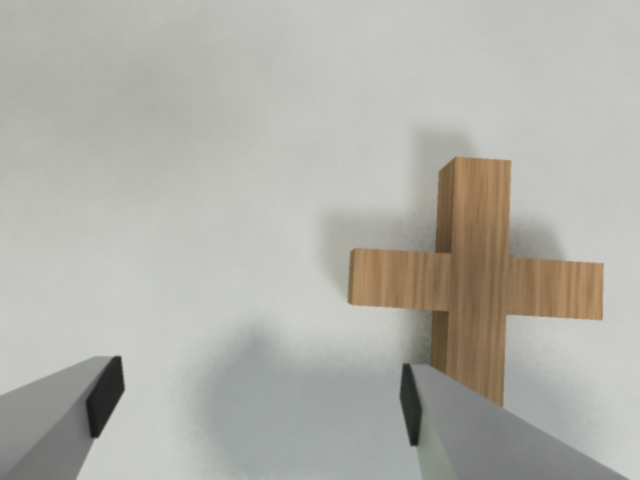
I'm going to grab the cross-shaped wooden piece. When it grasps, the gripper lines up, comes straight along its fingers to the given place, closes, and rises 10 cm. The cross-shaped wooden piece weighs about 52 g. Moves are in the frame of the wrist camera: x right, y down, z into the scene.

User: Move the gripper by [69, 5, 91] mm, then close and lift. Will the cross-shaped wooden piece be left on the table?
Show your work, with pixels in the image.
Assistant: Open fingertips: [388, 327] and [542, 332]
Their height above the table: 11 mm
Way in: clear.
The fingers overlap it by 19 mm from their tips.
Width at the pads: 20 mm
Once gripped, the pads press on it head-on.
Weight: about 52 g
Center of mass: [468, 283]
The pads can hold that.
Answer: No

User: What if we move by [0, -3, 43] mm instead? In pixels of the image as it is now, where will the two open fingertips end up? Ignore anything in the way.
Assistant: [178, 326] and [380, 332]

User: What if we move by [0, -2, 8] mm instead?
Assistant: [137, 353] and [395, 360]

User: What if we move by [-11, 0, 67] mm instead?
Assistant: [164, 324] and [340, 329]
